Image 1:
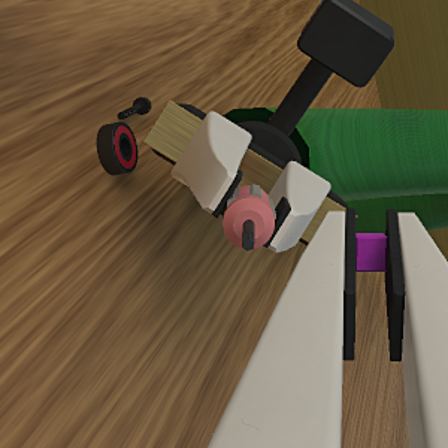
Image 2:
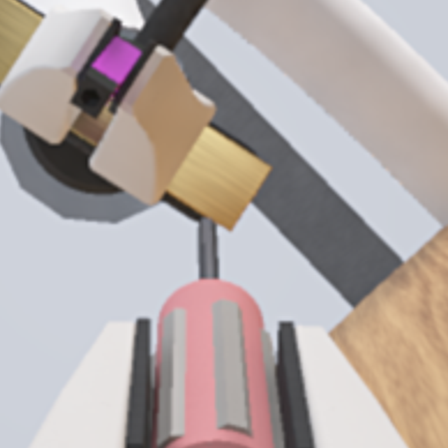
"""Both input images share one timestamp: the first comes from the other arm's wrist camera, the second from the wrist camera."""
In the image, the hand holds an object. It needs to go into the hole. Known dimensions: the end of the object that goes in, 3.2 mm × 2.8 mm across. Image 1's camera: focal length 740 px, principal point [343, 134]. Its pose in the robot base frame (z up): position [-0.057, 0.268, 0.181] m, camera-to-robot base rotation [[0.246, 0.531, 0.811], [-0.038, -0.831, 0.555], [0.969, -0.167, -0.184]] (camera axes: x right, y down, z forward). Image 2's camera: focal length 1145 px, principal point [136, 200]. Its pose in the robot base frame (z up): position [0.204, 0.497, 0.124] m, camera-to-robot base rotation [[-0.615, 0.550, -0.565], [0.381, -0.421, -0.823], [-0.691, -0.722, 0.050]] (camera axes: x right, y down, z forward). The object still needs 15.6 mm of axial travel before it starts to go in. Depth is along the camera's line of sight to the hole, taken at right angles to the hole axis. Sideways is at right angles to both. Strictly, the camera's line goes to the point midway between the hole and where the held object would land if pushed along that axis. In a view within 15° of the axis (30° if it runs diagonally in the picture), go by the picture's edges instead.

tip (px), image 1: [248, 244]
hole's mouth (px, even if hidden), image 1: [368, 246]
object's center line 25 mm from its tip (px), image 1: [248, 228]
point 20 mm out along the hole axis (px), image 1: [365, 242]
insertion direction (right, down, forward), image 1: [-0.01, -0.09, -1.00]
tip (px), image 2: [207, 225]
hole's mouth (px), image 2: [90, 97]
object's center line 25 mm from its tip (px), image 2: [209, 296]
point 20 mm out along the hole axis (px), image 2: [58, 139]
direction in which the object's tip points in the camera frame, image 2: [0.04, -0.39, 0.92]
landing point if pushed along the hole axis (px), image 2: [221, 187]
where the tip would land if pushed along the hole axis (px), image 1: [238, 248]

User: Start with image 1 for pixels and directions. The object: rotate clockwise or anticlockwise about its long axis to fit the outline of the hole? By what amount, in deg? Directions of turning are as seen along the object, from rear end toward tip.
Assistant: 8 degrees clockwise

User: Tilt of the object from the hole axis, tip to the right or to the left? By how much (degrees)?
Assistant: 7 degrees right

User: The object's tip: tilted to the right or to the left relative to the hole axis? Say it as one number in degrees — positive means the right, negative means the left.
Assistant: 7

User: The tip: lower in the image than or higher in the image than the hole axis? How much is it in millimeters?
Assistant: 0.4 mm lower

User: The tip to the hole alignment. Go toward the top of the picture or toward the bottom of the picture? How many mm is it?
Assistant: 0.4 mm up

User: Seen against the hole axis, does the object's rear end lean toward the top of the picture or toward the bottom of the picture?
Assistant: up

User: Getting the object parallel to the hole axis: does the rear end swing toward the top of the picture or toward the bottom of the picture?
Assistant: down

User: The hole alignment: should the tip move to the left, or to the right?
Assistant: right

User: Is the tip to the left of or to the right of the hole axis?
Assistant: left
